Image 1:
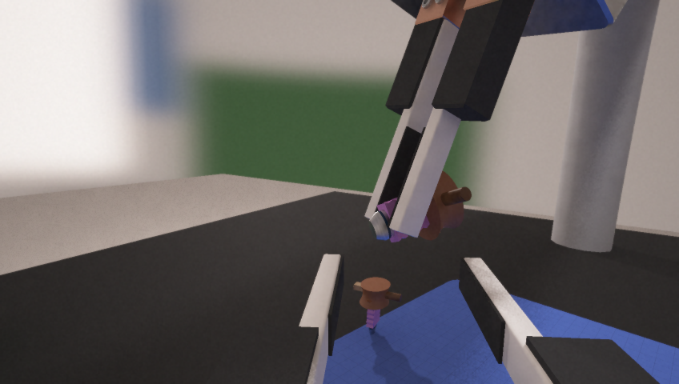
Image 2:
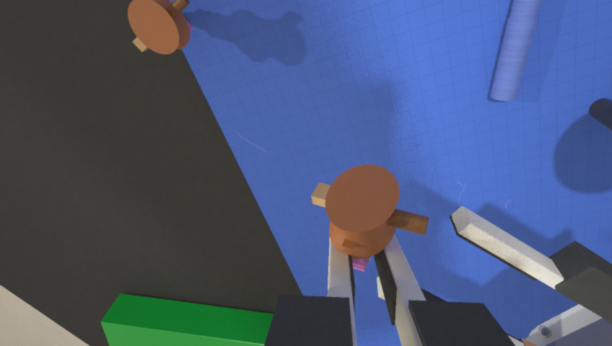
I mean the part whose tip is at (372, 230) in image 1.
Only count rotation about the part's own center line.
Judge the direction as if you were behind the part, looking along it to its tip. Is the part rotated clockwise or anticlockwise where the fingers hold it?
clockwise
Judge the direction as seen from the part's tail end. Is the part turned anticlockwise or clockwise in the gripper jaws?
clockwise
